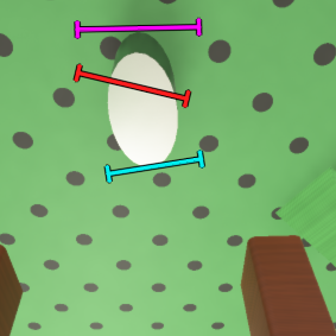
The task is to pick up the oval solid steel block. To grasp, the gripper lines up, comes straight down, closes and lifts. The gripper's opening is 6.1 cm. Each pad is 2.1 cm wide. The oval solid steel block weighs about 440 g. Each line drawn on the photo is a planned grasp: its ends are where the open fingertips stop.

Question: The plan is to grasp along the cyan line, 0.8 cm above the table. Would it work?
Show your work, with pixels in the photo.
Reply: Open fingertips: (108, 173) and (201, 159)
Way in: clear.
Between the pads: nothing. They close 0.5 cm to the side of it.
Answer: No
